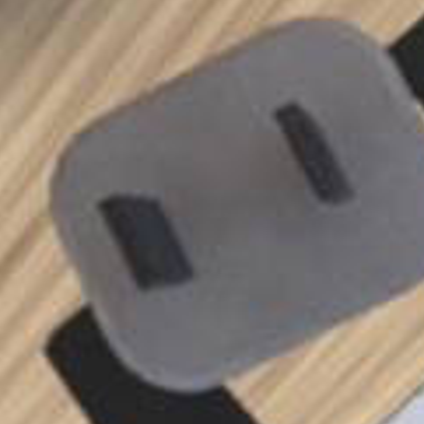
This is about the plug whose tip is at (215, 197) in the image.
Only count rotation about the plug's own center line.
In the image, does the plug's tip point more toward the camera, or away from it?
Toward

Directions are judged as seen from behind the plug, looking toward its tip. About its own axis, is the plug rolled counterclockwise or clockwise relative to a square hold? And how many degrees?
Counterclockwise, 13 deg

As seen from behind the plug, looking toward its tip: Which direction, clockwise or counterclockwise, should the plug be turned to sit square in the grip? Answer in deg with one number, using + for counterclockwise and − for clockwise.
-13

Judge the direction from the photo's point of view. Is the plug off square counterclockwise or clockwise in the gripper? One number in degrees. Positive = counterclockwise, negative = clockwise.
-13
